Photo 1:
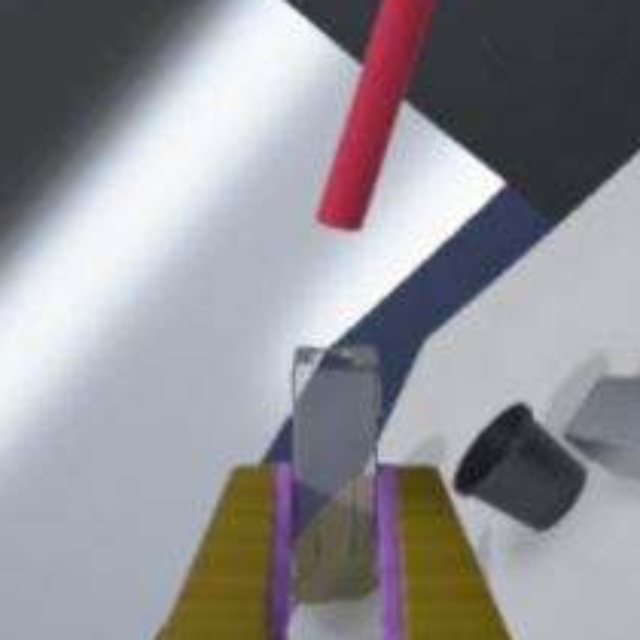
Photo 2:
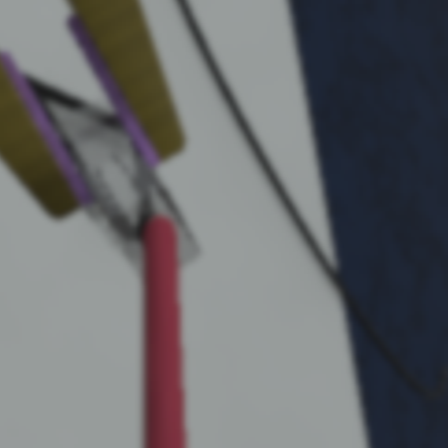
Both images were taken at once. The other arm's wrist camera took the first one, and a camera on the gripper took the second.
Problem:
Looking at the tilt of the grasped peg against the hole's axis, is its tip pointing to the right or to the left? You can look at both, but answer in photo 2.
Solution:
Right

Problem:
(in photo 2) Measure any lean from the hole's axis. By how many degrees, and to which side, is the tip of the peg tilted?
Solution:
16° to the right

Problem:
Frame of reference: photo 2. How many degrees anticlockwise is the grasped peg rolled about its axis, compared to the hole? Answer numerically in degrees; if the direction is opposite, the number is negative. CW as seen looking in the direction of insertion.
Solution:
-26

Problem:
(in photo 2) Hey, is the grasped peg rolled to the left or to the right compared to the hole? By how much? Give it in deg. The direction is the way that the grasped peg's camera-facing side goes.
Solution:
26° right

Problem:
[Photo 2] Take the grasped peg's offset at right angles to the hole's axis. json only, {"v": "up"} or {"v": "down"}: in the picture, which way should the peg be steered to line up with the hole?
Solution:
{"v": "down"}

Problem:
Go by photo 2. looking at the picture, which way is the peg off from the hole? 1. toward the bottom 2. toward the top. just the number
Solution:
2

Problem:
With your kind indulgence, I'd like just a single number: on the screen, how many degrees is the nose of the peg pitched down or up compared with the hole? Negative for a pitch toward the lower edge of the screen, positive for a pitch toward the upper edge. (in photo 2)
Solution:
+7°

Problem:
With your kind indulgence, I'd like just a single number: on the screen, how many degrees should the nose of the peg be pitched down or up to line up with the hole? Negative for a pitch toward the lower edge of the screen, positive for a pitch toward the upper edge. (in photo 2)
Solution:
-7°
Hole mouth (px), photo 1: (335, 359)
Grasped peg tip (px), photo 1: (338, 225)
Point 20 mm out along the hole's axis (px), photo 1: (335, 173)
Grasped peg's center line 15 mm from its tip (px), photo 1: (384, 78)
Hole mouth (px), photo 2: (155, 238)
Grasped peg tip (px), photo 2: (160, 239)
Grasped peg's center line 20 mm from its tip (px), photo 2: (162, 342)
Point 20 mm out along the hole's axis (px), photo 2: (203, 308)
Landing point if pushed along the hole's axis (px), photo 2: (125, 188)
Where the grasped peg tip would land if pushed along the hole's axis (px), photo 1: (338, 380)
